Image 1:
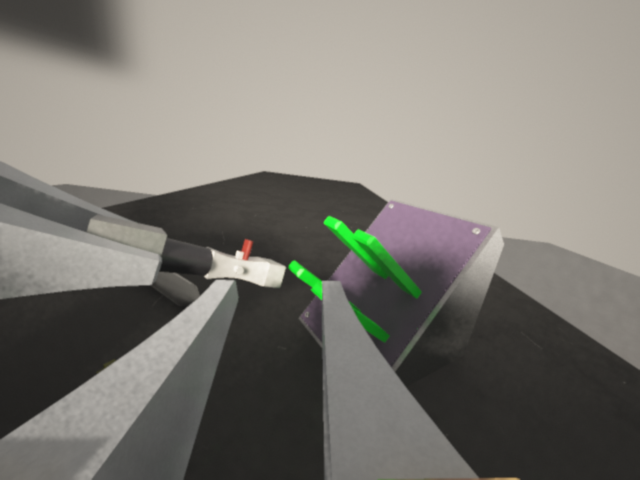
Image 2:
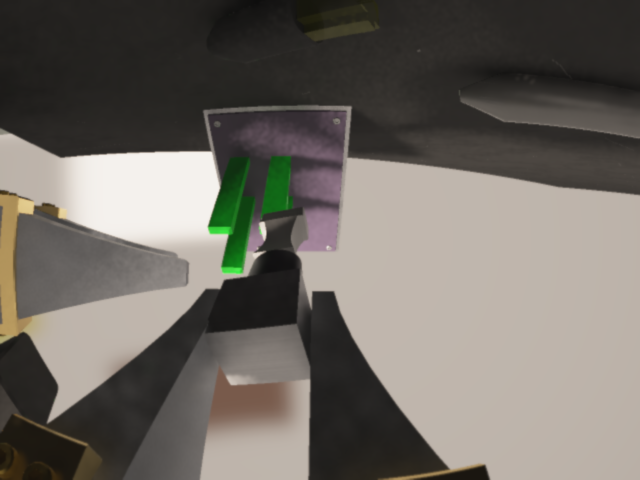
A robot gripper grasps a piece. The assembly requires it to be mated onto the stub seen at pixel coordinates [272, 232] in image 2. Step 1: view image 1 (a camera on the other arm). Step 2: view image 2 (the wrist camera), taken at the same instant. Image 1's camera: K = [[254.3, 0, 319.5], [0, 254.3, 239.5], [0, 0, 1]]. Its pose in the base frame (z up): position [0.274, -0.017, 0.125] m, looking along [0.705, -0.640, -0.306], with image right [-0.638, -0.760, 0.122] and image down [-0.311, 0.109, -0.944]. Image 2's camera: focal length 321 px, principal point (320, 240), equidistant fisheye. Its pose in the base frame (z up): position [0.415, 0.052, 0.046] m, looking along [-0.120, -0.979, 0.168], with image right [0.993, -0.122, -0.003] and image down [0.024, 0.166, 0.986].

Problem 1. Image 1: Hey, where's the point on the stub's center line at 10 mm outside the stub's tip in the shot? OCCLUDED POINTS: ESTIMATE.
(281, 258)
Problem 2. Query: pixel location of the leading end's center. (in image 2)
(285, 222)
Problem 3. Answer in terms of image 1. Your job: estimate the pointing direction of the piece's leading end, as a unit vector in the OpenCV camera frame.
[0.76, 0.22, 0.61]
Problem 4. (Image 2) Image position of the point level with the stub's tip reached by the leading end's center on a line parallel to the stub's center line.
(286, 217)
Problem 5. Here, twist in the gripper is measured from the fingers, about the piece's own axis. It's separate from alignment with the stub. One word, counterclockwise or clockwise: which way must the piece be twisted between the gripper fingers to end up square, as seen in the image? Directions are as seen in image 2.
clockwise
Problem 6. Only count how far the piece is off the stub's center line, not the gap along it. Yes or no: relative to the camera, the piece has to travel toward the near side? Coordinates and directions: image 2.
No
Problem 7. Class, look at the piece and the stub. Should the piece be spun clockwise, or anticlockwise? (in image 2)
clockwise
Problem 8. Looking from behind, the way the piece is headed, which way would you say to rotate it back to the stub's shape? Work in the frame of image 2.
Clockwise.
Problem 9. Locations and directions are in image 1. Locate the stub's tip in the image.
(294, 267)
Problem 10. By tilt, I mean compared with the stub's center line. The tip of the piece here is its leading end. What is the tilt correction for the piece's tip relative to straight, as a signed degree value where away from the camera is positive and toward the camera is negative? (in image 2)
-20°
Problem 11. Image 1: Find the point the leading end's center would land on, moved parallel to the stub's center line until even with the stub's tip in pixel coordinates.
(278, 275)
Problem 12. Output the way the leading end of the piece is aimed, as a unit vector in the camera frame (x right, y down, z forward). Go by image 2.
[-0.01, -0.46, 0.89]
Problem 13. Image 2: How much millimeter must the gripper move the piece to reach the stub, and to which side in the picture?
5.8 mm to the left
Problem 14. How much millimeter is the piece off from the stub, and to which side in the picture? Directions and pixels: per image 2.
5.8 mm to the right
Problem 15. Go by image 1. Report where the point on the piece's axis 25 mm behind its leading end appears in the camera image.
(230, 265)
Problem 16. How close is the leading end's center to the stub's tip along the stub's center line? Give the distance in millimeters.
2.7 mm
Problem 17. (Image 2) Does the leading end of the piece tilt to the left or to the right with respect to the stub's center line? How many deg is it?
4° right
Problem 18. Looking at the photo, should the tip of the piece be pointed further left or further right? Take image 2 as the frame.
It should be pointed further left.
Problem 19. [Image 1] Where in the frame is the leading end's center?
(275, 273)
